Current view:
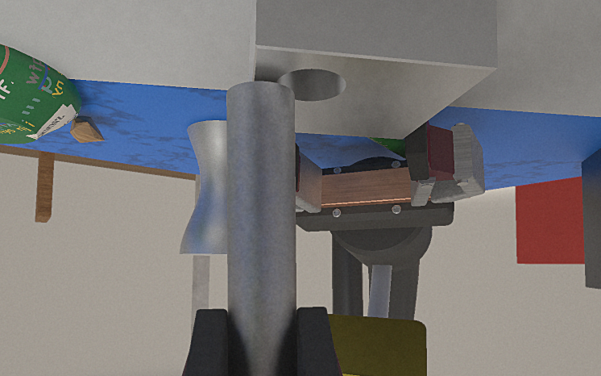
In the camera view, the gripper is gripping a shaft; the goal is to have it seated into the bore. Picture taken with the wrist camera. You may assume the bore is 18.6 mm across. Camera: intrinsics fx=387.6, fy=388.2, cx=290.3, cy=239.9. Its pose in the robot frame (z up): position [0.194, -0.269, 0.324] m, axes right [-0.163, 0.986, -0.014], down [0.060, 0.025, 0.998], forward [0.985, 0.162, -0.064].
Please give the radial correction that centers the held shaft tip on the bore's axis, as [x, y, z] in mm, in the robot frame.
[-4.2, 12.9, 0.0]
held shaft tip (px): [260, 95]
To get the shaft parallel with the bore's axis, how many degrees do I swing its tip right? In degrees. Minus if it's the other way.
+1
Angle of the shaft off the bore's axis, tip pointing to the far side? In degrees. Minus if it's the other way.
-2
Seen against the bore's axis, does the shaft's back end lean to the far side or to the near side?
far side
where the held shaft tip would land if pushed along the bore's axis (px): [260, 89]
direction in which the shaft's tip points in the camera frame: [-0.01, -1.00, 0.02]
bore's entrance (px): [310, 86]
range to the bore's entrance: 11.1 cm
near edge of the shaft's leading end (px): [258, 81]
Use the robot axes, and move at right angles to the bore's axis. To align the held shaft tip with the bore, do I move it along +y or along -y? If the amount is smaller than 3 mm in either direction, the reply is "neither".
+y
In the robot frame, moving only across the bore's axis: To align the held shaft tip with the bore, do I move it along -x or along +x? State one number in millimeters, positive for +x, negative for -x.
-4.2
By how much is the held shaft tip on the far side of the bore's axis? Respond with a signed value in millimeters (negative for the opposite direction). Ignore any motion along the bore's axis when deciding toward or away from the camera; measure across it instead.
+2.3
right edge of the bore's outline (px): [345, 87]
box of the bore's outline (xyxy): [275, 68, 345, 101]
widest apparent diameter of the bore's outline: 70 px
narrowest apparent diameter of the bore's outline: 32 px
